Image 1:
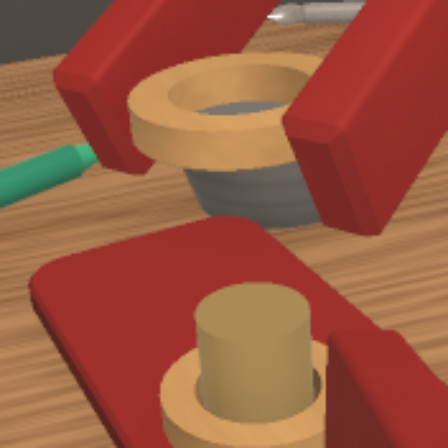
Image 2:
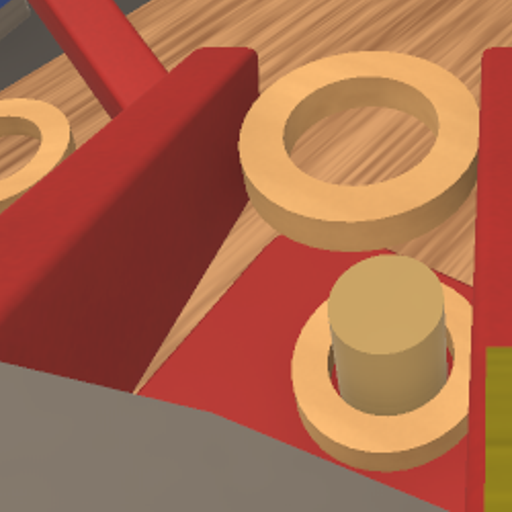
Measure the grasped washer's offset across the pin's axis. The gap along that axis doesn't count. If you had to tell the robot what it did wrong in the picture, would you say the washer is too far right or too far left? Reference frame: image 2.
I'd say it's too far left.
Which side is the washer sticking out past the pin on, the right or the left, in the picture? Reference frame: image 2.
left
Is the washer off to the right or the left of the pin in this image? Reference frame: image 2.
The left
